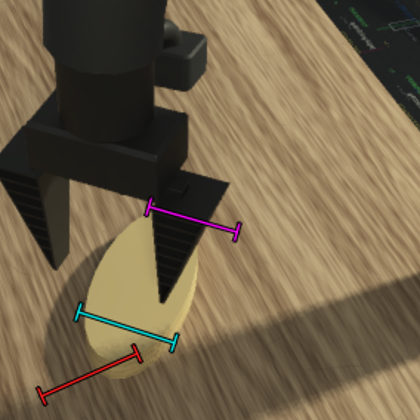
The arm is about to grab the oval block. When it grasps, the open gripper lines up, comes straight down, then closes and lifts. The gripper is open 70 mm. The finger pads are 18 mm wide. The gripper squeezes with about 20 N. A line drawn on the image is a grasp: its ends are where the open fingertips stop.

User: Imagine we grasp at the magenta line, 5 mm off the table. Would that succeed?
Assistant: No.
